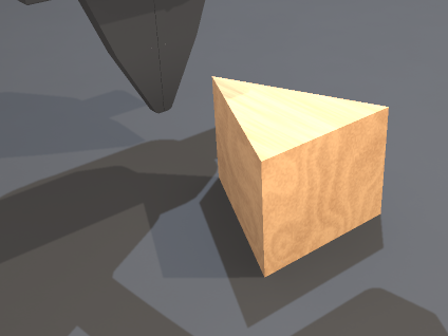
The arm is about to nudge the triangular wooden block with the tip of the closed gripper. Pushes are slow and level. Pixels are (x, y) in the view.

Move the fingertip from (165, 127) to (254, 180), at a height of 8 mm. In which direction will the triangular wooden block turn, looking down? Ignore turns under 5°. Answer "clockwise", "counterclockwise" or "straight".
straight
